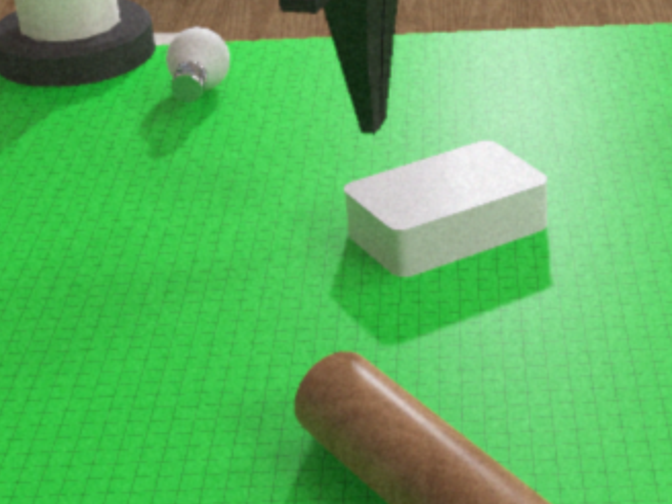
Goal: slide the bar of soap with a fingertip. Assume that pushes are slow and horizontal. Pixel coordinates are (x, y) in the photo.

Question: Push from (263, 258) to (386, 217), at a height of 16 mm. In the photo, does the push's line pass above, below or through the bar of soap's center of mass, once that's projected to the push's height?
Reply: Through it

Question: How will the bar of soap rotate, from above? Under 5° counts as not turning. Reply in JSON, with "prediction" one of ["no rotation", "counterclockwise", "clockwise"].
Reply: {"prediction": "no rotation"}
